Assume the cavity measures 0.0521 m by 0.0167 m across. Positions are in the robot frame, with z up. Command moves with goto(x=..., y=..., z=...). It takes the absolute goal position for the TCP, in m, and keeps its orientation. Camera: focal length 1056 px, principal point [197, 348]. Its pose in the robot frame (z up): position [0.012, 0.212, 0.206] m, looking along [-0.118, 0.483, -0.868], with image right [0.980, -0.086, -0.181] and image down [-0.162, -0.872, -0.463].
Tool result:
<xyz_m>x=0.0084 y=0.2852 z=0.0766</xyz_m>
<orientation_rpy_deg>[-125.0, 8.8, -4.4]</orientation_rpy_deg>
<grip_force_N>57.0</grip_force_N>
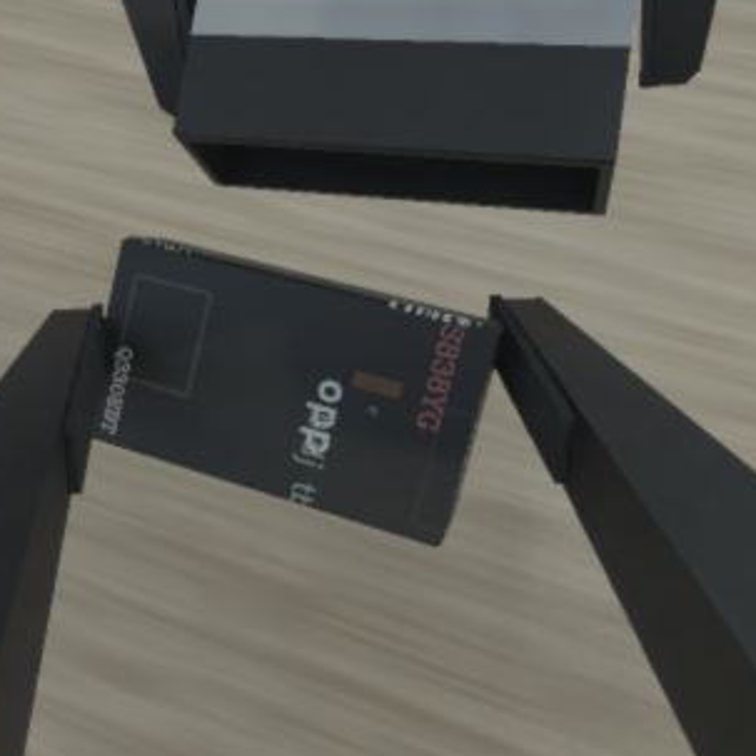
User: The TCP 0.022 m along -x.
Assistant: goto(x=-0.0136, y=0.2852, z=0.0766)
